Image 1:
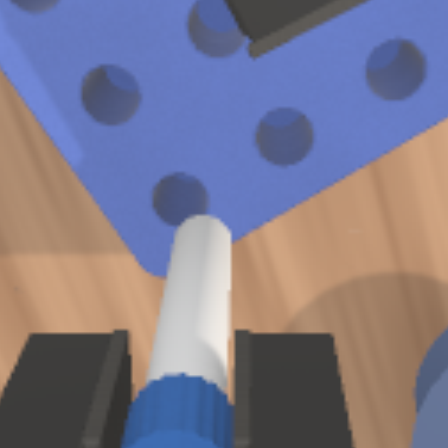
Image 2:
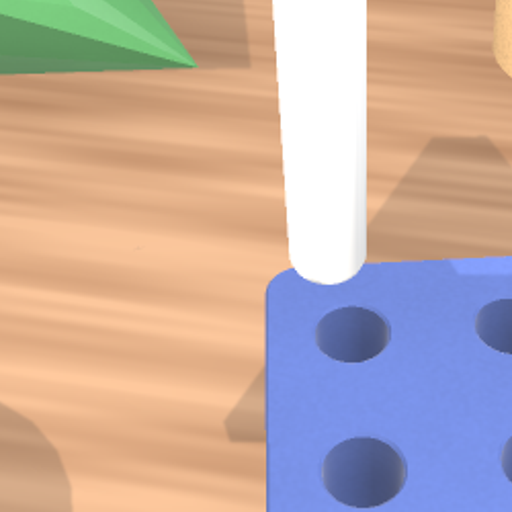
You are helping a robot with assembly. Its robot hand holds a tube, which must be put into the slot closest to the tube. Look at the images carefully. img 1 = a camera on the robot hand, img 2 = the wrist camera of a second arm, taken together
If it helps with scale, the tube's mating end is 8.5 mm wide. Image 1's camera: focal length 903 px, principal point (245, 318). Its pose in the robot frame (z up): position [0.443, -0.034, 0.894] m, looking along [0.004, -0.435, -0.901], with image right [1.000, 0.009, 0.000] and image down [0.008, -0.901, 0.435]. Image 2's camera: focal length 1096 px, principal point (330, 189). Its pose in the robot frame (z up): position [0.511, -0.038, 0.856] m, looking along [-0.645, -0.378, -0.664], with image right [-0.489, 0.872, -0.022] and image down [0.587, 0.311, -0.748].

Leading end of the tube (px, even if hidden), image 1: (203, 240)
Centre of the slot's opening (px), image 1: (180, 201)
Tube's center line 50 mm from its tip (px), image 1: (181, 424)
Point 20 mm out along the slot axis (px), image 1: (171, 246)
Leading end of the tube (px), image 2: (328, 259)
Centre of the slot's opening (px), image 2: (351, 331)
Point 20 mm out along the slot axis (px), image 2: (350, 213)
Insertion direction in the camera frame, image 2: [0.02, 0.75, 0.66]
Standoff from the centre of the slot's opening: 16.5 mm
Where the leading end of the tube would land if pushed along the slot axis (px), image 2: (331, 355)
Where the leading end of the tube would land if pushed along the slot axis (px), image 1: (207, 204)
